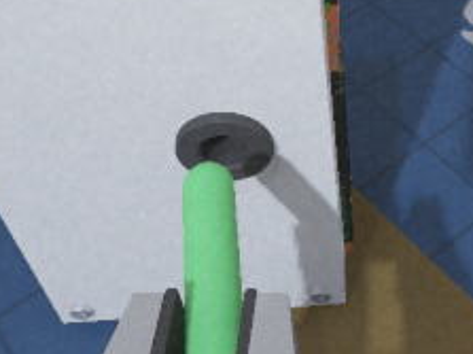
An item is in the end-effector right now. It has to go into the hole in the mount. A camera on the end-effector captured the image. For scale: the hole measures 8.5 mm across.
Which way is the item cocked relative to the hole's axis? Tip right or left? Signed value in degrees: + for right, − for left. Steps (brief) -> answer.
Tip at [207, 168]
20 mm back along its center line: [212, 280]
If it were straight, that would be at [195, 282]
The difference has a component of 17.2 px right
At about 7.35 px/mm, that's 17.2 / 7.35 = 2.3 mm
Its back end leans asin(2.3 / 20) = 7° that way, so its tip points left
Answer: -7

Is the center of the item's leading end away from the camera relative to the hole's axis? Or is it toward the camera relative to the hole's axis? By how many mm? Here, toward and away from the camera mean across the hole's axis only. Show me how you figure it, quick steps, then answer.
Tip at [207, 168], hole at [224, 153]
Gap along the axis ≈ 12.7 mm
Pushed straight in, it lands at [214, 108]
Its miss has a component of 43.9 px toward the camera
Scale that way ≈ 3.79 px/mm
Offset = 43.9 / 3.79 = 11.6 mm
Answer: Toward, 11.6 mm

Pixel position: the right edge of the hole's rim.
[248, 155]

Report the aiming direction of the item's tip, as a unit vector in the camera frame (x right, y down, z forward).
[-0.20, -0.69, 0.69]

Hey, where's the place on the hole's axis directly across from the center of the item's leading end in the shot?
[218, 212]

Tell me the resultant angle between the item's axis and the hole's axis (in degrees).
7°
